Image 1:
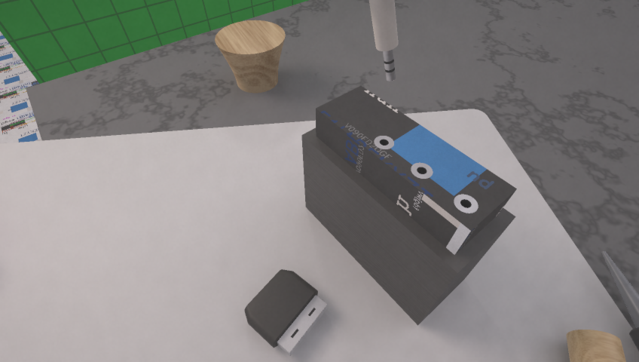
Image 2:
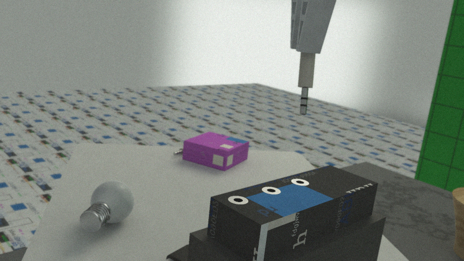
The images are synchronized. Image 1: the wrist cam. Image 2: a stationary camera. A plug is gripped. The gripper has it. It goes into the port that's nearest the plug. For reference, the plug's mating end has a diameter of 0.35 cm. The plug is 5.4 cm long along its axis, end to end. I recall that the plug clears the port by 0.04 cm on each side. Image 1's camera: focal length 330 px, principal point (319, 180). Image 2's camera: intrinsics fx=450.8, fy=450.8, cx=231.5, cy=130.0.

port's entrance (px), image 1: (384, 142)
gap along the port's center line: 35.2 mm
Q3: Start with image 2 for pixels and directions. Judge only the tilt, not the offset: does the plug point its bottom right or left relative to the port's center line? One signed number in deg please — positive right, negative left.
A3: 4
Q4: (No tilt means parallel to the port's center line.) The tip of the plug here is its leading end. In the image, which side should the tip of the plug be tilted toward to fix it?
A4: Left
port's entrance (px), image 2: (300, 182)
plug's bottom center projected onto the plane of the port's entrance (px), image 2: (293, 179)
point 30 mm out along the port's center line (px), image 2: (308, 126)
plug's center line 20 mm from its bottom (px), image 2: (306, 75)
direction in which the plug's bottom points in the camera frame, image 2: [-0.08, 1.00, 0.00]
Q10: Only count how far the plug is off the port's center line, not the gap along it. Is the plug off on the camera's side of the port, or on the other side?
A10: the other side
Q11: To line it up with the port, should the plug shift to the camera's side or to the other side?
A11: the camera's side
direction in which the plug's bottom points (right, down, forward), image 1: [0.26, 0.62, 0.74]
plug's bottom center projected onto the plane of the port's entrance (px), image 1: (378, 146)
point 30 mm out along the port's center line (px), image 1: (395, 86)
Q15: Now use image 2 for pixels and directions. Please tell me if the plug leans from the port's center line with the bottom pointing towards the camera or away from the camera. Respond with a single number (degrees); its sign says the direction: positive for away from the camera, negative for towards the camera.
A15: -15
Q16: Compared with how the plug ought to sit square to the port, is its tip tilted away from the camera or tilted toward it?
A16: Toward it
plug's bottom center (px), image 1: (391, 79)
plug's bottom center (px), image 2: (302, 114)
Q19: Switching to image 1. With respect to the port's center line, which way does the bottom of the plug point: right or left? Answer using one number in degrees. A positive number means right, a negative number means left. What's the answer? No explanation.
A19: 15
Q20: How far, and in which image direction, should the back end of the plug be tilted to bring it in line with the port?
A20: 15° to the right
